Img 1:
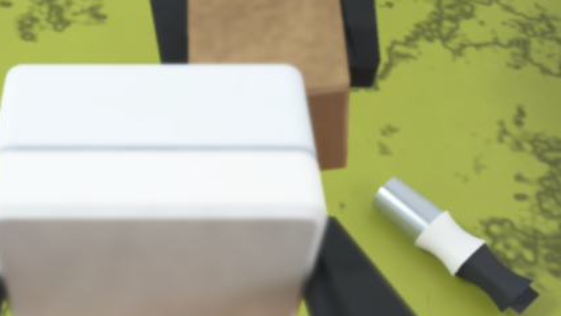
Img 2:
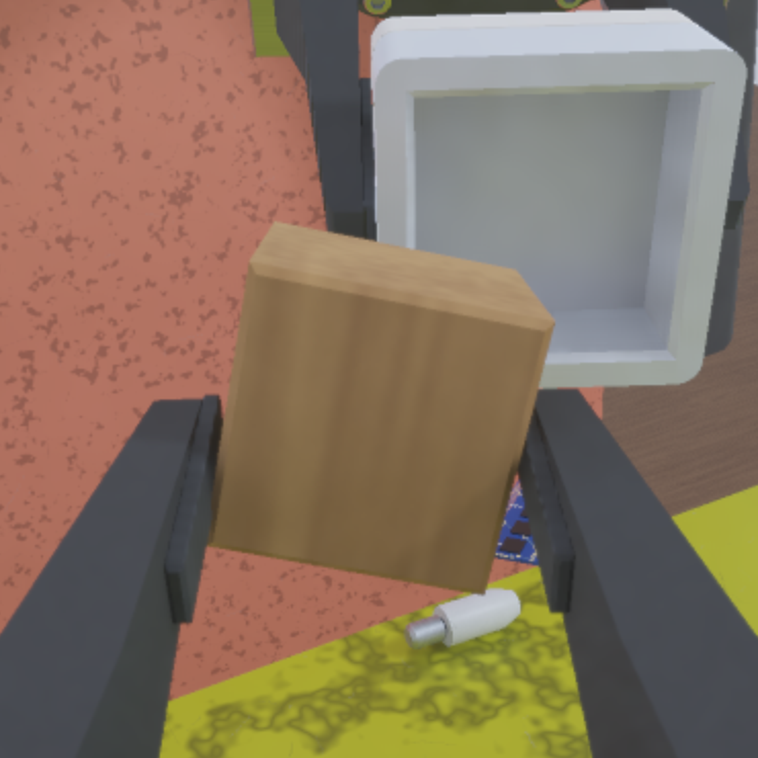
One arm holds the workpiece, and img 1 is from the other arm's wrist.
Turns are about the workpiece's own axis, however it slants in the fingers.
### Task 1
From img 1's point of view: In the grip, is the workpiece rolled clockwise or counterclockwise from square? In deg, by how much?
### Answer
Counterclockwise, 13°

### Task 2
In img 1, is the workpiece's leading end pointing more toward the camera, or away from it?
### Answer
Toward

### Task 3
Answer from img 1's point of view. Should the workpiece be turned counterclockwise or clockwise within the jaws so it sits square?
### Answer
Clockwise

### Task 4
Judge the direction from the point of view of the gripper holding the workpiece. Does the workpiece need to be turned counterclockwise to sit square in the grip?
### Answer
Yes

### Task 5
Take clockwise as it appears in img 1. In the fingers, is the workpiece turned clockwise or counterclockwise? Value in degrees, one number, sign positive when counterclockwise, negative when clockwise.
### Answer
+13
